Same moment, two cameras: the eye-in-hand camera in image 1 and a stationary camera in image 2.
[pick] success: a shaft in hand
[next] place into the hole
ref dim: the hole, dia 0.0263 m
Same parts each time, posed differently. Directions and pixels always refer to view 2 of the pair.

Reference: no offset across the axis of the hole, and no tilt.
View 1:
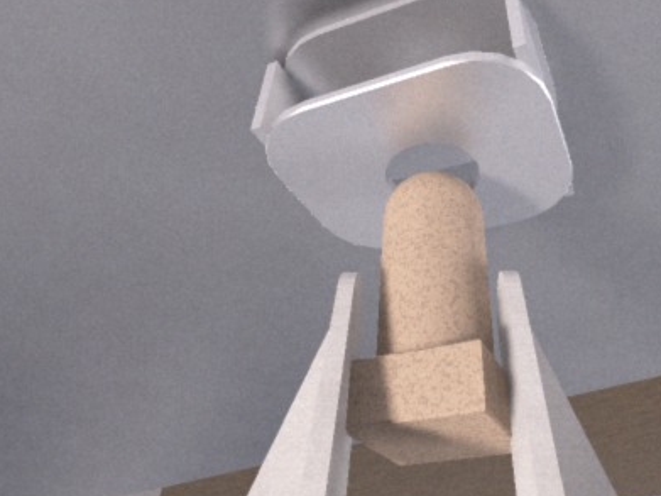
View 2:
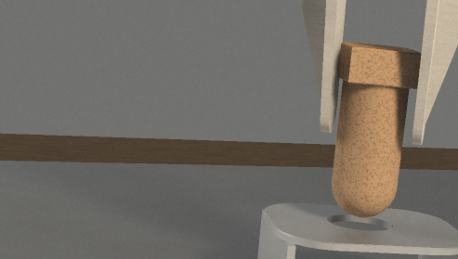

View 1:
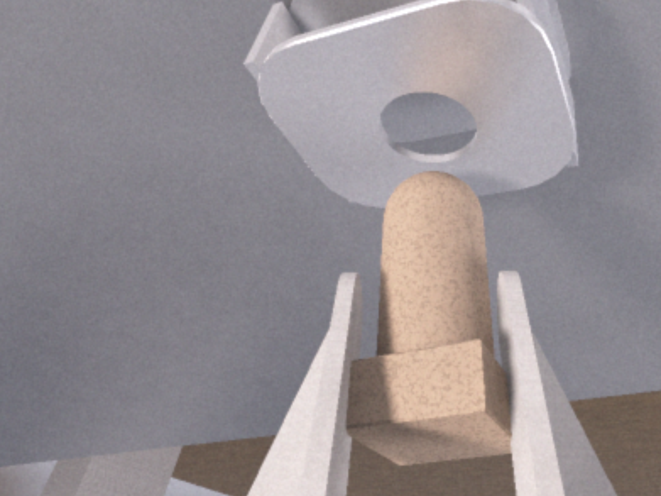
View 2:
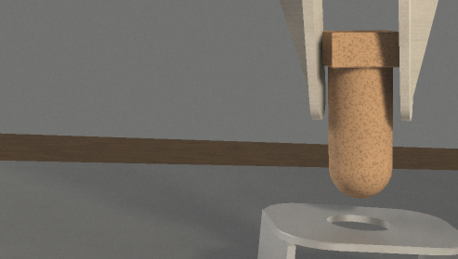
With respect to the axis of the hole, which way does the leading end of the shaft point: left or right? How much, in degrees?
Right, 7°
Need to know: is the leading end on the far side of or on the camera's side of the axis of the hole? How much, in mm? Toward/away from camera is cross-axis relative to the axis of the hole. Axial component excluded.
Far side, 13 mm
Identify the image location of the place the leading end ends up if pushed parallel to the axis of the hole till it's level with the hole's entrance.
(358, 215)
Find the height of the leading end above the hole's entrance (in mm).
8 mm

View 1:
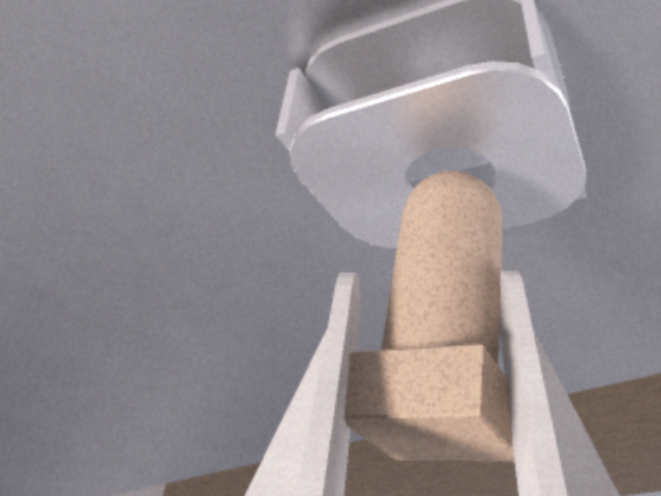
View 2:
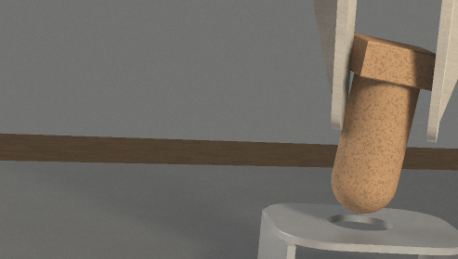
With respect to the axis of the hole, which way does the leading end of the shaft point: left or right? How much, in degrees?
Left, 6°
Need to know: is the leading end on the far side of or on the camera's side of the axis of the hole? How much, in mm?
Camera's side, 5 mm
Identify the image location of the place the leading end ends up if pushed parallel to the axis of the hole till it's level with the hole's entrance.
(355, 224)
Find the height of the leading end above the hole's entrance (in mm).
5 mm

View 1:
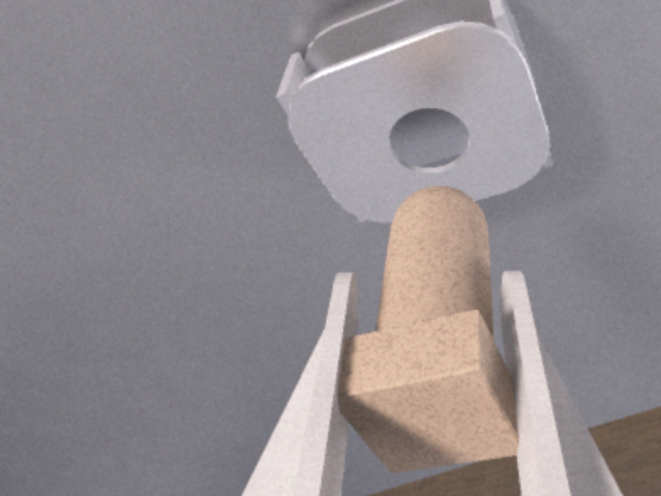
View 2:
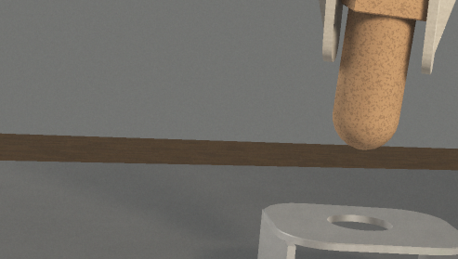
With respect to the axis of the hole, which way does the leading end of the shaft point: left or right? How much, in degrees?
Left, 3°
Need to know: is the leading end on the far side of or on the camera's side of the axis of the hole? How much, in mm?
0 mm
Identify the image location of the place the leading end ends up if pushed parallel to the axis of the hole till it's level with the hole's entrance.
(352, 221)
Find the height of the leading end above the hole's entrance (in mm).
30 mm

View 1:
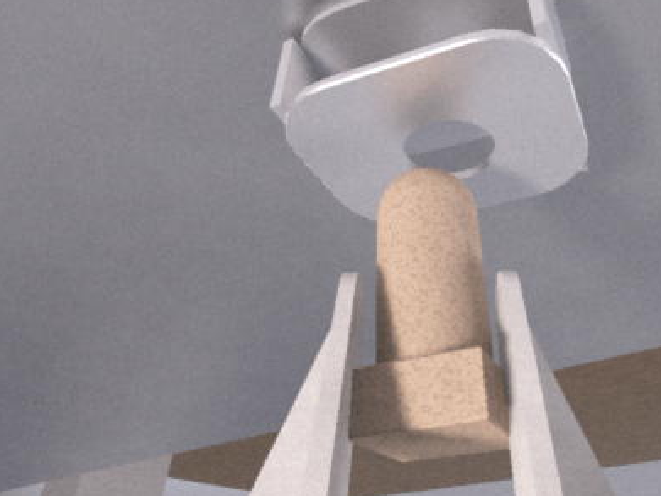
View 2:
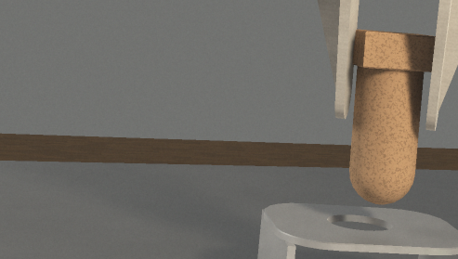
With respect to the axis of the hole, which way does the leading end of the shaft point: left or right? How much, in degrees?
Right, 2°
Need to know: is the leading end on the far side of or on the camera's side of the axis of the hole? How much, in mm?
Camera's side, 1 mm
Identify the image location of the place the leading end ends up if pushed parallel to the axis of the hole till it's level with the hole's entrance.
(377, 224)
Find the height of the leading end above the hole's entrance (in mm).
9 mm
